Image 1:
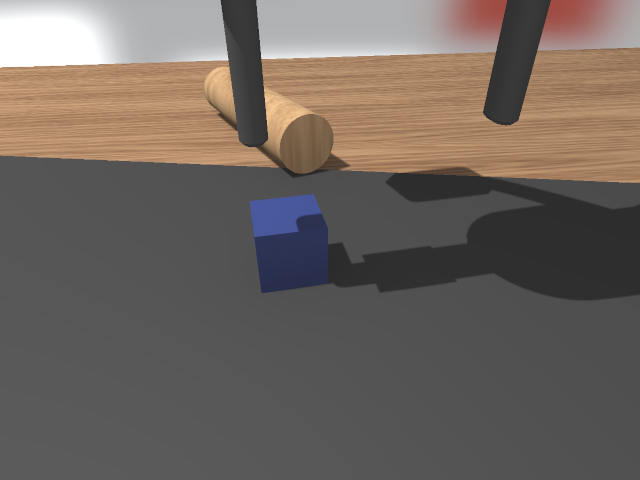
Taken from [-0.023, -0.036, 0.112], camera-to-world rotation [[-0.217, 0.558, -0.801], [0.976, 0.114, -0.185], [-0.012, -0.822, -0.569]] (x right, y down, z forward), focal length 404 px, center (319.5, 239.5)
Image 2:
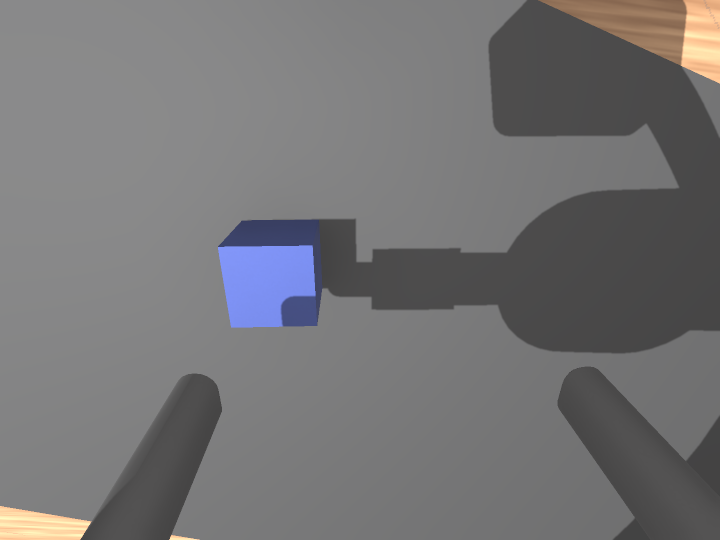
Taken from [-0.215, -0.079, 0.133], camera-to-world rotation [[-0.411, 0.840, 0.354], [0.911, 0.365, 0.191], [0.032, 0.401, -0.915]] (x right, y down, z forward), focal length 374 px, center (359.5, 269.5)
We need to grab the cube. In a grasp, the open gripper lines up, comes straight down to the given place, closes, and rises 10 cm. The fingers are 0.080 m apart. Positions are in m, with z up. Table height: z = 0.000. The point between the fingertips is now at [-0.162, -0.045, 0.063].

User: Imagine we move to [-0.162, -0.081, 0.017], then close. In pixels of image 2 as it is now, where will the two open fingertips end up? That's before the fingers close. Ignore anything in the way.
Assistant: [156, 261] and [397, 258]

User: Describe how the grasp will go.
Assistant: It's held firmly, and lifts cleanly.

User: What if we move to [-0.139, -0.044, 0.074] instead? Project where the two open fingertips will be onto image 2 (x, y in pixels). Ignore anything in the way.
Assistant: [183, 500] and [525, 490]

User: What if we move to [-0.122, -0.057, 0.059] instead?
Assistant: [141, 474] and [428, 466]
